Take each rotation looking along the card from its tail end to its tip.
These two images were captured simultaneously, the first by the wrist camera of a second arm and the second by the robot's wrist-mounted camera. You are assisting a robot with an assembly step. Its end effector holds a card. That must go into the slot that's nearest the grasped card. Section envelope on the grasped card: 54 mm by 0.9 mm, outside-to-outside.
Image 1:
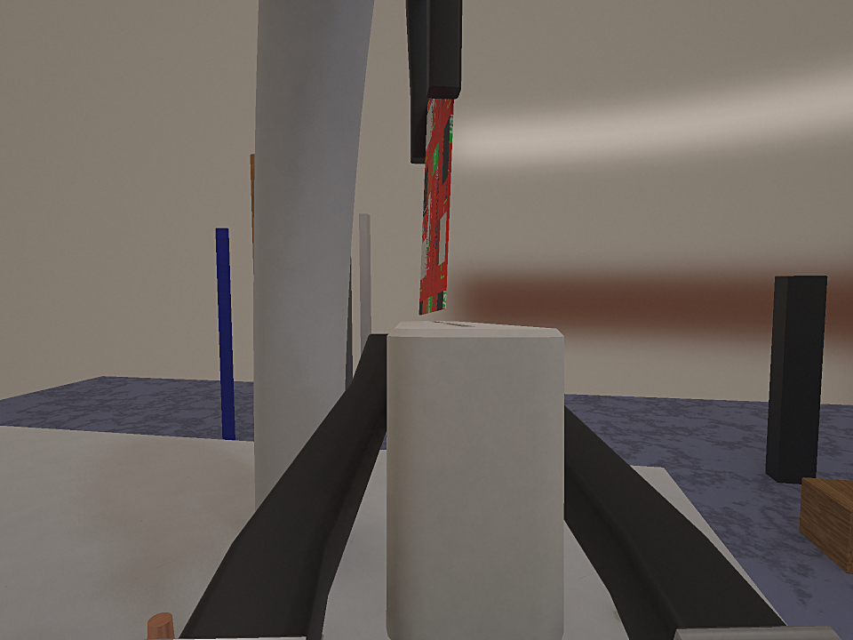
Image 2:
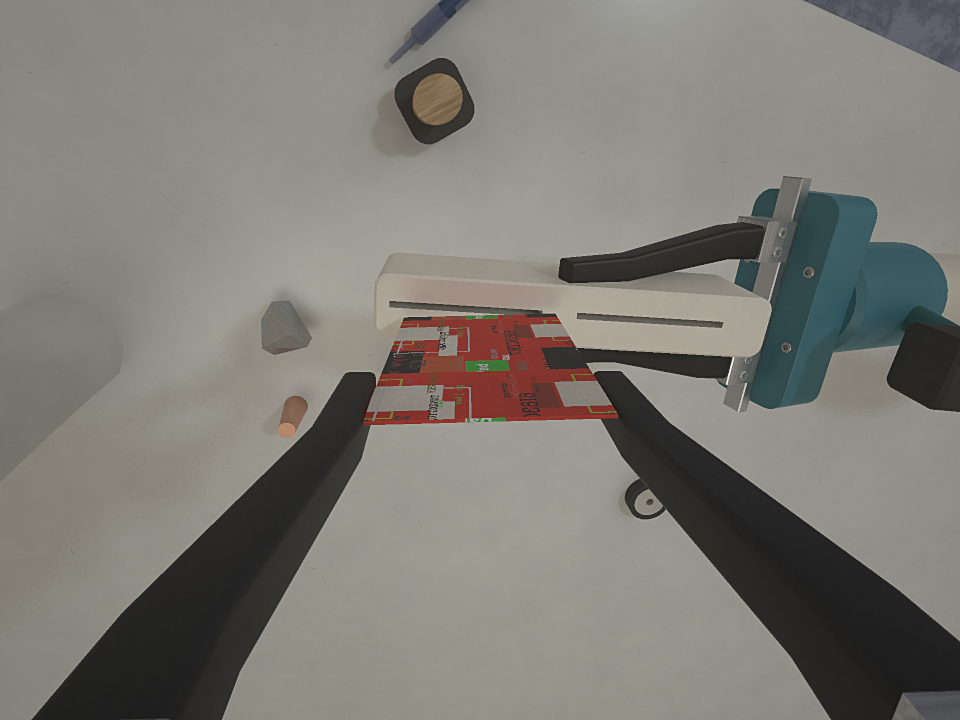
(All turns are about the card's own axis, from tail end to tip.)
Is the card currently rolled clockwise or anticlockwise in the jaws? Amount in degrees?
Anticlockwise, 2°
